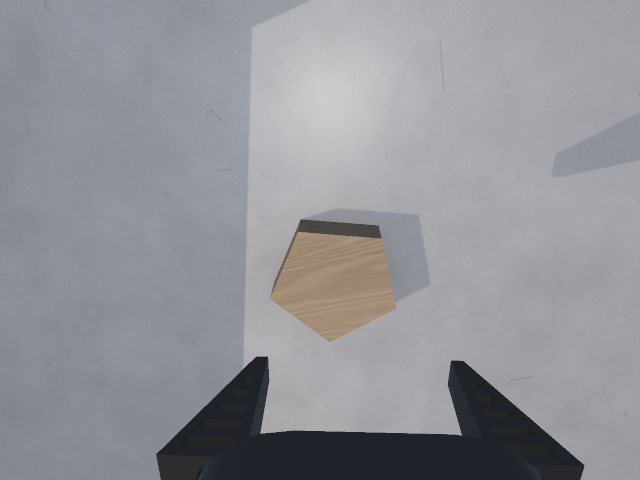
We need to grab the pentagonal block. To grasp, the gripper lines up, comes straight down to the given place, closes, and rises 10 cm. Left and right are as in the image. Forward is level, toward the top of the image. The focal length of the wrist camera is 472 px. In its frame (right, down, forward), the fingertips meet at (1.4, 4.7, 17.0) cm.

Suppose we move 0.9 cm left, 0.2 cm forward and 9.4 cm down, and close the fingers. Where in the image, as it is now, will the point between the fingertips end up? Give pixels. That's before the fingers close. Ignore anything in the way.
(335, 254)

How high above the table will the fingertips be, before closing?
2.2 cm

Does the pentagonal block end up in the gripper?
No.
